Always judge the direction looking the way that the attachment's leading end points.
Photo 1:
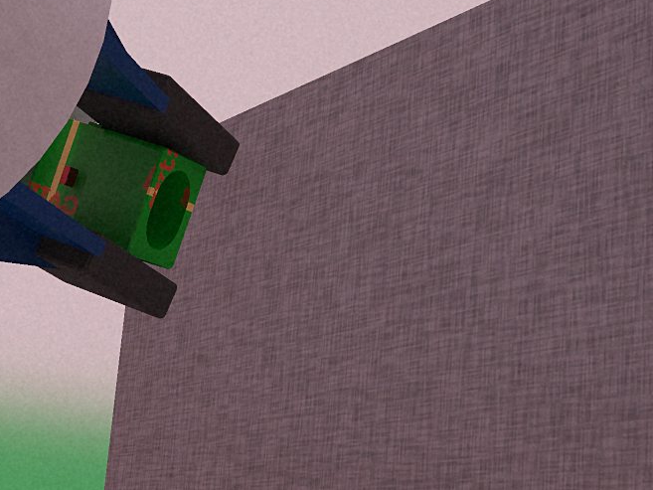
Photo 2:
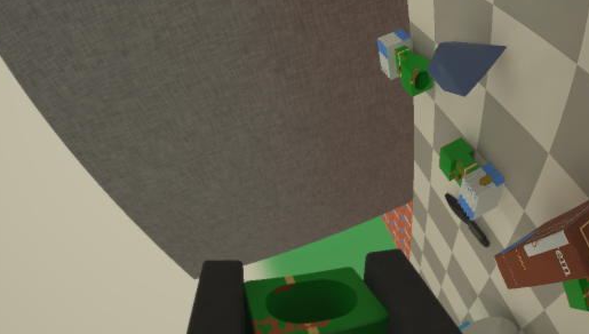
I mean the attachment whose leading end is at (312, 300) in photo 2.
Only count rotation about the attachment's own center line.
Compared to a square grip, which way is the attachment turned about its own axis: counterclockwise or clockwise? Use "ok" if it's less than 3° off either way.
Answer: clockwise
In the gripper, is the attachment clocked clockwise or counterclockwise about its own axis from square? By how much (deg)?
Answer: 9° clockwise
